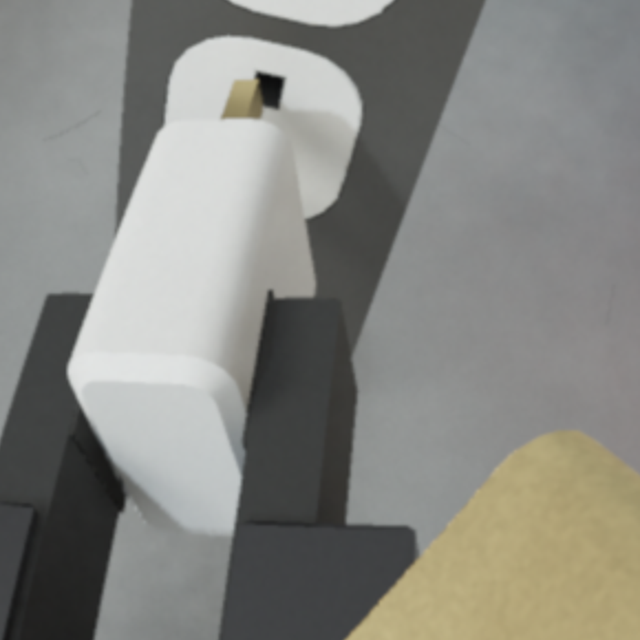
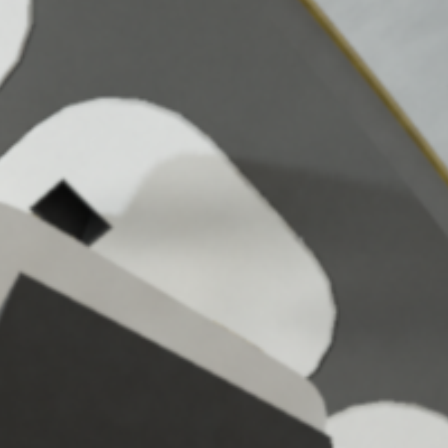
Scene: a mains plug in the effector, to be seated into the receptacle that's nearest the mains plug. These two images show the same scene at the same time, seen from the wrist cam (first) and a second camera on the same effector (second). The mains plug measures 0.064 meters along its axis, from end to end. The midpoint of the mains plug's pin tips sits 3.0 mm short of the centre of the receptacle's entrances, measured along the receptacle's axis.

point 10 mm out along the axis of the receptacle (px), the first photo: (247, 179)

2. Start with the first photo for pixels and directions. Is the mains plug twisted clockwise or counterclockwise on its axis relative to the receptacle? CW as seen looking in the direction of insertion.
counterclockwise

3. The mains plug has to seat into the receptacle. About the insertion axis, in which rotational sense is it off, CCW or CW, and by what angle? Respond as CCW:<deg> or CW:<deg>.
CCW:18
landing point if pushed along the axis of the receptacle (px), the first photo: (261, 135)
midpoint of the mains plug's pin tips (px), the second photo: (138, 293)

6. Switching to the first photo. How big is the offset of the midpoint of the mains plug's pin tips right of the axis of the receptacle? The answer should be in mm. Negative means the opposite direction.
0.6

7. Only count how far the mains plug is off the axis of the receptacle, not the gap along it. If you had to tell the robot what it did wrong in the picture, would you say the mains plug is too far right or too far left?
I'd say it's too far right.

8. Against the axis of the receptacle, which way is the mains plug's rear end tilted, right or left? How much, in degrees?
left, 2°

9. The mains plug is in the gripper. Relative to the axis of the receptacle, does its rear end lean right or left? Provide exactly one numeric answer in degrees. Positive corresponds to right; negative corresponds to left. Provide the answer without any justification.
-2
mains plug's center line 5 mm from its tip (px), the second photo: (130, 315)
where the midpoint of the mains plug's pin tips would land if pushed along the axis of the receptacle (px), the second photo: (141, 280)
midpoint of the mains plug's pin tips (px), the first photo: (259, 147)
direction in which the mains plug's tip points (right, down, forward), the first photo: [0.00, -0.66, 0.75]

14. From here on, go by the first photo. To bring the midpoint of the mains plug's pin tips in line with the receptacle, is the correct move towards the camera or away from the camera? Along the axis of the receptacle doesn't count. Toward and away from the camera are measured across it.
away

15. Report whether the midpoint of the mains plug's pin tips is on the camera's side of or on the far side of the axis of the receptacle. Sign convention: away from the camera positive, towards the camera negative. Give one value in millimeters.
-0.9

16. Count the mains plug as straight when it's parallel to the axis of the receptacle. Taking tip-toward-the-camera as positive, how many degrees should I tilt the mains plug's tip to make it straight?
4 degrees
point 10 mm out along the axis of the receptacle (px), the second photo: (133, 336)
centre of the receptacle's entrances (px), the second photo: (142, 289)
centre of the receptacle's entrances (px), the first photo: (257, 138)

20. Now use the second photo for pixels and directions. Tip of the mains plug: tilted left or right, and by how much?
Right by 5°

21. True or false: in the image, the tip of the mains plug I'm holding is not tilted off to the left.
True
